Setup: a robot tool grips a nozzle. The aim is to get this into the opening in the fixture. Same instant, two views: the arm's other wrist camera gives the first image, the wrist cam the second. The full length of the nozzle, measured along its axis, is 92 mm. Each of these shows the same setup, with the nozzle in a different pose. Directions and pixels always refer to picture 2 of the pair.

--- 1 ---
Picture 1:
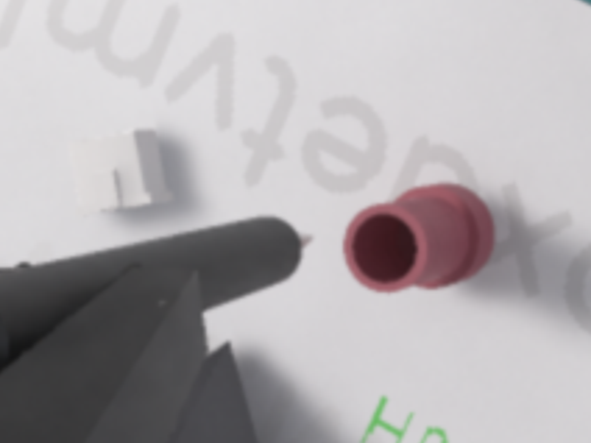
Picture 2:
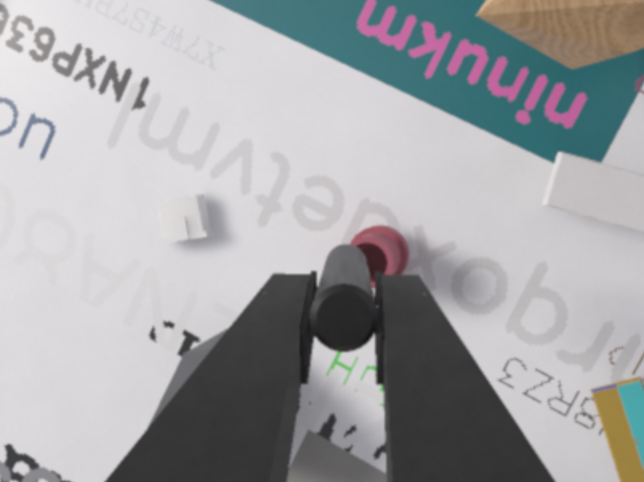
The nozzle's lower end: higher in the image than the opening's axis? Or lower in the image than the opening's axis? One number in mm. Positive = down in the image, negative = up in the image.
-4

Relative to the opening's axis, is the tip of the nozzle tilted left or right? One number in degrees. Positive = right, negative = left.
-11

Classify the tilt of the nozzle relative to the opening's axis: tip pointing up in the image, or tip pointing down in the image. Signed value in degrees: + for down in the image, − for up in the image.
0
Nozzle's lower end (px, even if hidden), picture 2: [346, 256]
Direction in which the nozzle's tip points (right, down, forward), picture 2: [0.00, -0.04, 1.00]

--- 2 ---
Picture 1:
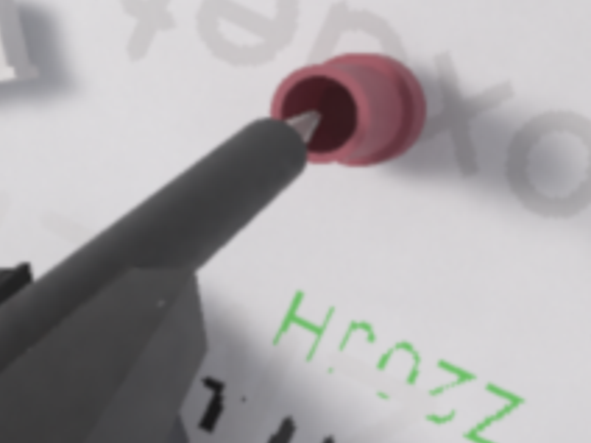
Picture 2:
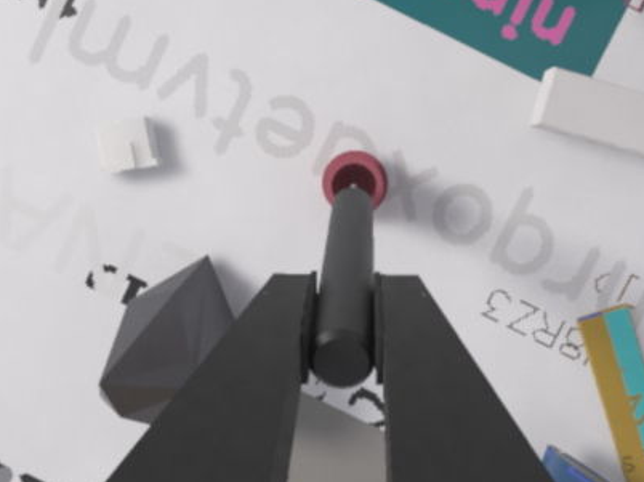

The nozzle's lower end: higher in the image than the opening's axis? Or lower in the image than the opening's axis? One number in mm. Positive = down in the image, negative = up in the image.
0

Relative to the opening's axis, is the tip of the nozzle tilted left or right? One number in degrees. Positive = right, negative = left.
0

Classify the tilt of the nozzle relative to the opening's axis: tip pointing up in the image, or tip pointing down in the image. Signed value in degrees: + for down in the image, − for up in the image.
-14
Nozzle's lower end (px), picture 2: [354, 186]
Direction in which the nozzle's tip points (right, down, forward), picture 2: [0.03, -0.32, 0.95]

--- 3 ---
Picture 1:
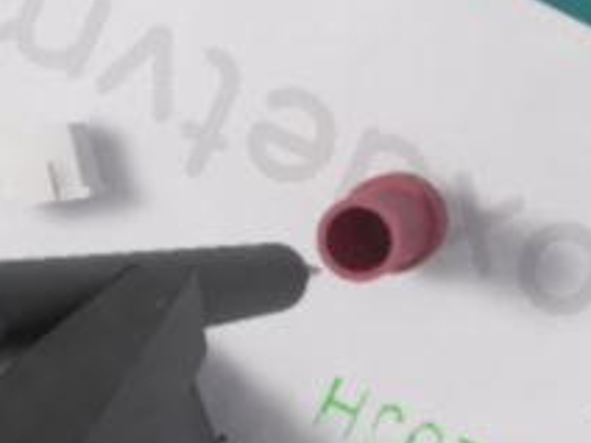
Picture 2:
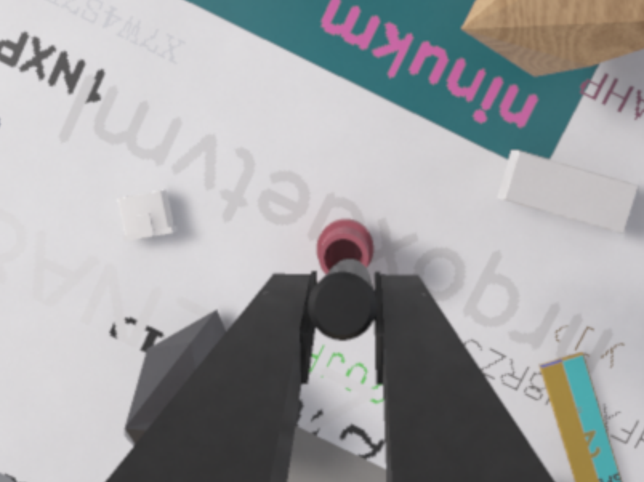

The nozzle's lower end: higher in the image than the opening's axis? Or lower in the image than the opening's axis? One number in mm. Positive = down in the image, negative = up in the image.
0

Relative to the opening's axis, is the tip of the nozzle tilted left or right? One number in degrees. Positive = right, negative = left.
0

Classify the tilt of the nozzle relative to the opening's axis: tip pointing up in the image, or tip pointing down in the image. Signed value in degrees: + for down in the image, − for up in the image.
8
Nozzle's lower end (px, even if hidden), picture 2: [350, 276]
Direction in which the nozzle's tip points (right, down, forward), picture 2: [0.02, 0.04, 1.00]

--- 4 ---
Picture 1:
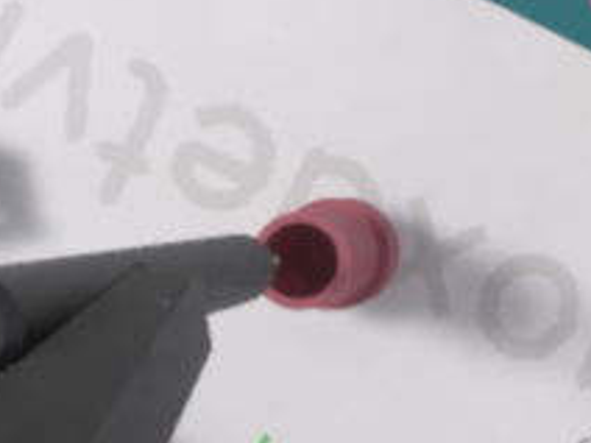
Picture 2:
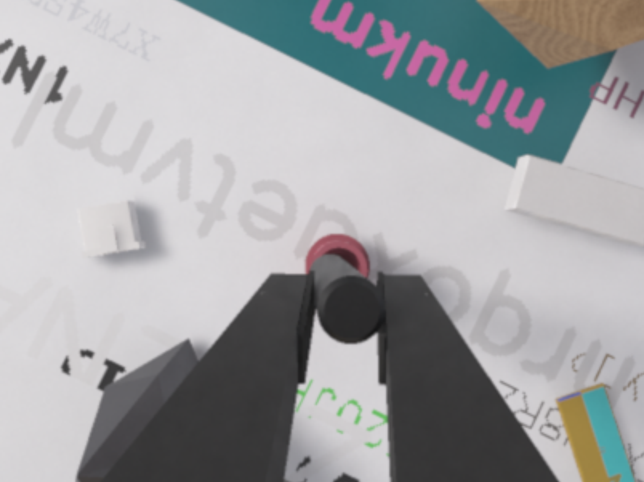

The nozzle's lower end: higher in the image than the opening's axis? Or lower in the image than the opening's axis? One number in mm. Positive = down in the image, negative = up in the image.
0

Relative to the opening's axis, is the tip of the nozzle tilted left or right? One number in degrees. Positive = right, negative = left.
-2

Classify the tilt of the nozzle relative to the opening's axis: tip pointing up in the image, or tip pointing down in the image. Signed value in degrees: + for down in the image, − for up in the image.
0
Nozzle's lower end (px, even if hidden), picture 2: [326, 269]
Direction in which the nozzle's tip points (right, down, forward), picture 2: [-0.07, 0.01, 1.00]

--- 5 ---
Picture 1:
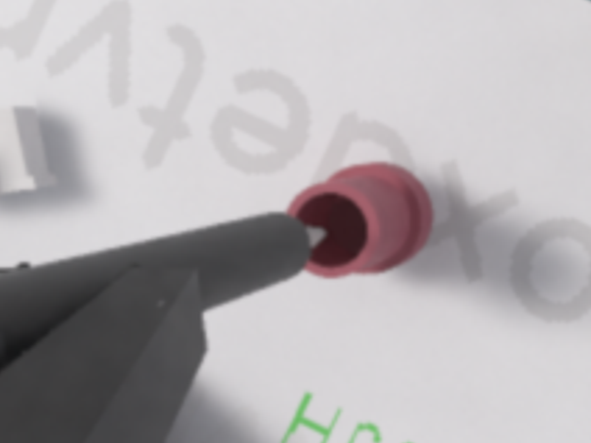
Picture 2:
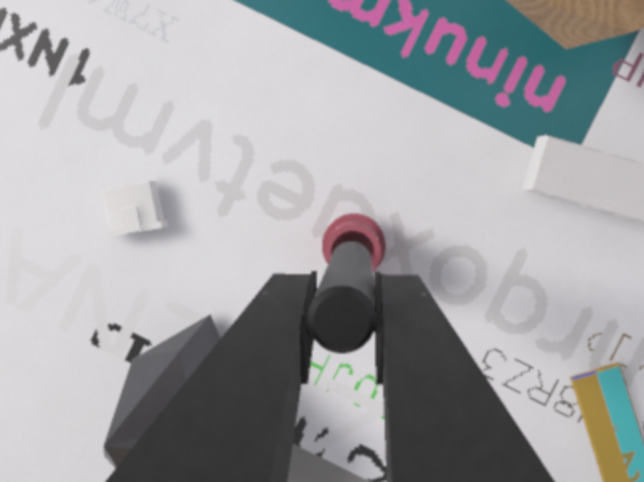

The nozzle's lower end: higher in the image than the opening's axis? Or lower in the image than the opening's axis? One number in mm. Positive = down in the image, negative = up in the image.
0

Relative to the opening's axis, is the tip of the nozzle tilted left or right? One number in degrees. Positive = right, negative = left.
0

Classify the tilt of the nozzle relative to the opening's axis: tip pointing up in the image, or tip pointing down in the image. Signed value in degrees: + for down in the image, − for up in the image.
0
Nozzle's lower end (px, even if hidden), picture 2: [352, 254]
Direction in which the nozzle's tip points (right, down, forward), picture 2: [0.02, -0.05, 1.00]
